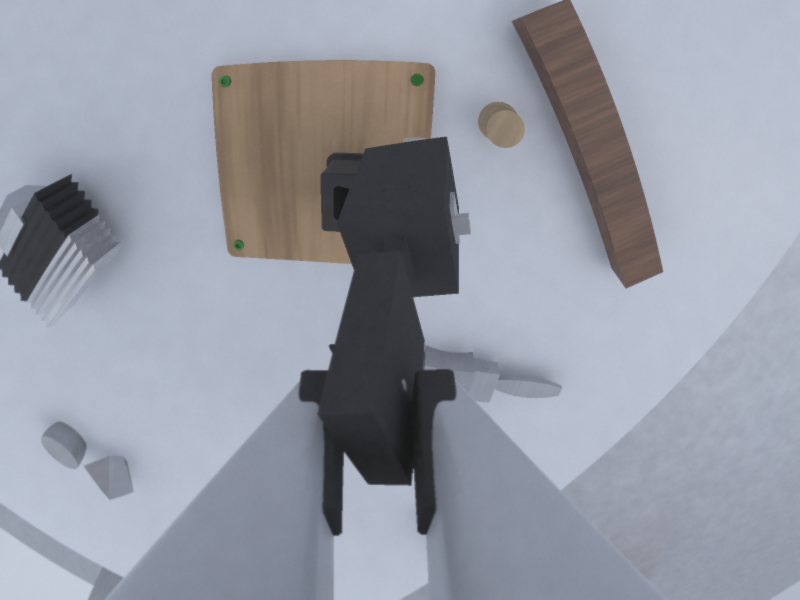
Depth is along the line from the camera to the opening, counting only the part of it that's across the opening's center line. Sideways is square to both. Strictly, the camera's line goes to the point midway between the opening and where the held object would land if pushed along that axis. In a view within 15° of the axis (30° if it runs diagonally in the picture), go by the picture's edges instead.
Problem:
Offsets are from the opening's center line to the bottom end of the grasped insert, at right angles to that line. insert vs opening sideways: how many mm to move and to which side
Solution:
13.3 mm, left

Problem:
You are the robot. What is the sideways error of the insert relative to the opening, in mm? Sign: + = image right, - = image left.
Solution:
+13.3 mm

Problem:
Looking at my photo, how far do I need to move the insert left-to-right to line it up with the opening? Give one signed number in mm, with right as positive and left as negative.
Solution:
-13.3 mm

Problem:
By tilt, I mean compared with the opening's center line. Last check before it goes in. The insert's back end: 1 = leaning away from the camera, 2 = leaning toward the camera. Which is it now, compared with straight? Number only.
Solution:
1

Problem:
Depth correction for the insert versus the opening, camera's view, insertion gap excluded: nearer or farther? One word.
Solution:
farther

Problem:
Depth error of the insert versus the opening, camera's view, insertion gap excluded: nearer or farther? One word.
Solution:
nearer

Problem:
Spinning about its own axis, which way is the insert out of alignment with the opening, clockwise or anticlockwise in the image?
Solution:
It's out anticlockwise.
